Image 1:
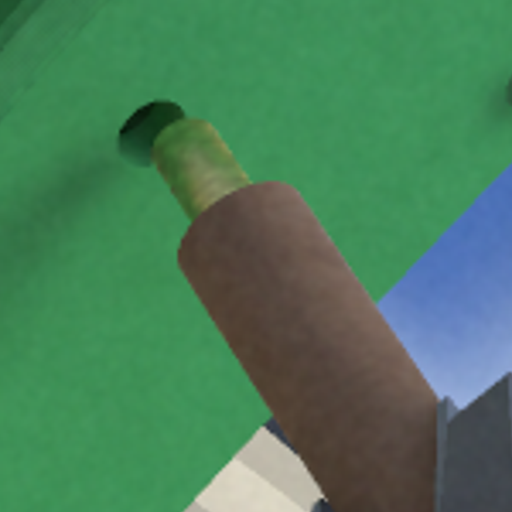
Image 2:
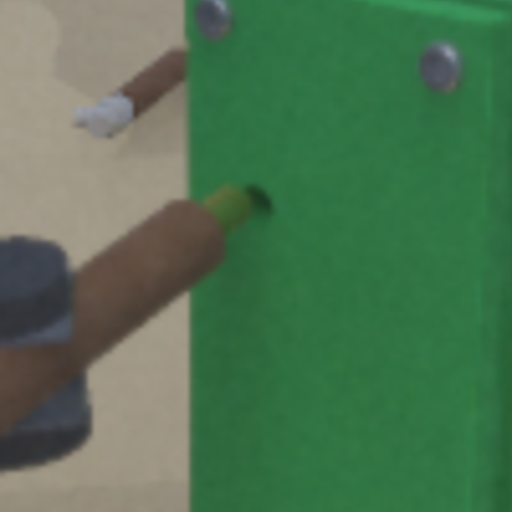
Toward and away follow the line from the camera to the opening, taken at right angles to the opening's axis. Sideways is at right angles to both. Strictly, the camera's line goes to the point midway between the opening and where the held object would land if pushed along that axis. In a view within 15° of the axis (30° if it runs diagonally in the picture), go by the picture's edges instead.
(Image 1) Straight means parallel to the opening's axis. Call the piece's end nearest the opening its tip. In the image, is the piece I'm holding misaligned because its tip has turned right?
Yes
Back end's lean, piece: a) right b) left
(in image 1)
b
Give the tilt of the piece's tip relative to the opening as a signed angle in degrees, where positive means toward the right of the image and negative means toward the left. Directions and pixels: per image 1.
+8°
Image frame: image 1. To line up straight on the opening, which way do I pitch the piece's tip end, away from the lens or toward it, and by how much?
Away from the lens, 8°
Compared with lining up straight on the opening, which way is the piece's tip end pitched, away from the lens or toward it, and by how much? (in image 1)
Toward the lens, 8°
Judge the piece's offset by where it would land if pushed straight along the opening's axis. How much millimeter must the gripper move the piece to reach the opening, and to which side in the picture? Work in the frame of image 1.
1.1 mm to the left
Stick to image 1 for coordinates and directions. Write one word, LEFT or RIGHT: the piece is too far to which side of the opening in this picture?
RIGHT
